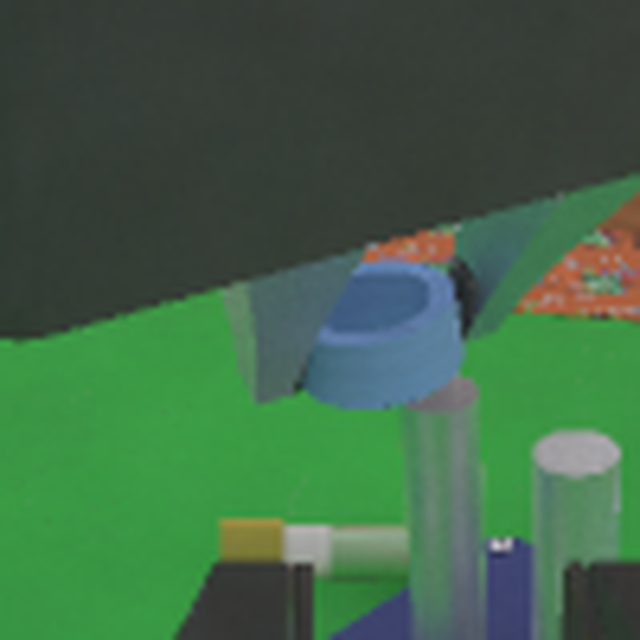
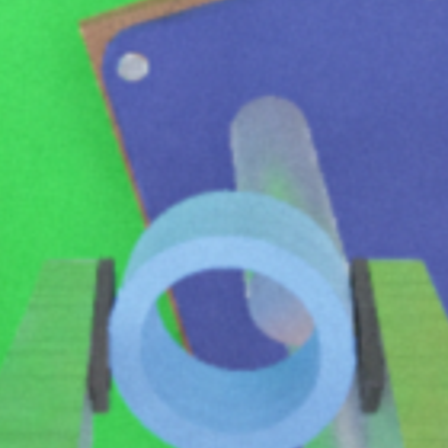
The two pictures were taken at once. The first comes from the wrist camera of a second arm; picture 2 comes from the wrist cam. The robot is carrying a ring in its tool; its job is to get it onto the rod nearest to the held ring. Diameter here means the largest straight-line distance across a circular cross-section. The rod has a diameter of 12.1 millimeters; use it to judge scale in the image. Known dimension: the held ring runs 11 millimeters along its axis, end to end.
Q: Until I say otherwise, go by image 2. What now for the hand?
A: Swing the ring's rear end 6° right, pivoting on its leading end. Shift the ring 7.0 mm right and 4.1 mm away from the camera. Then guide it straight on.

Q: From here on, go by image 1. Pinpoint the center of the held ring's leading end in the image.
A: (382, 365)

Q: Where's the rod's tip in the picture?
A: (438, 392)

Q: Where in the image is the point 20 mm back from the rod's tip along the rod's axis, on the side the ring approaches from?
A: (431, 271)

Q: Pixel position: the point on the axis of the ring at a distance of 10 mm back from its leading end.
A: (371, 306)

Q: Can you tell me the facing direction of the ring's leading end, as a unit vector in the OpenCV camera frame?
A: [0.17, 0.84, 0.52]

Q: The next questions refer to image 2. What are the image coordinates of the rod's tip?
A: (300, 296)

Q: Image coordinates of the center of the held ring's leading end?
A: (236, 295)

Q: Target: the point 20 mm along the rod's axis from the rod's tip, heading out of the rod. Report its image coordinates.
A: (320, 400)

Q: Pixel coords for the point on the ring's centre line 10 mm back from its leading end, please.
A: (230, 346)

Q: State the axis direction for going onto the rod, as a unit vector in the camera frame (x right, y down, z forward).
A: [0.00, -0.18, 0.98]

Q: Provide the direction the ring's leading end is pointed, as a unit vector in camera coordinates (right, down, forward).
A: [0.10, -0.19, 0.98]

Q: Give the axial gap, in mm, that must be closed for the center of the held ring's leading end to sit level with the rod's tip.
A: 5.6 mm

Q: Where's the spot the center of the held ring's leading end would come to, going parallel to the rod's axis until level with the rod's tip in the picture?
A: (235, 271)

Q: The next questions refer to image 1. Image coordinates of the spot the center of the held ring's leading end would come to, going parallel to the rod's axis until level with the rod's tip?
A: (384, 398)
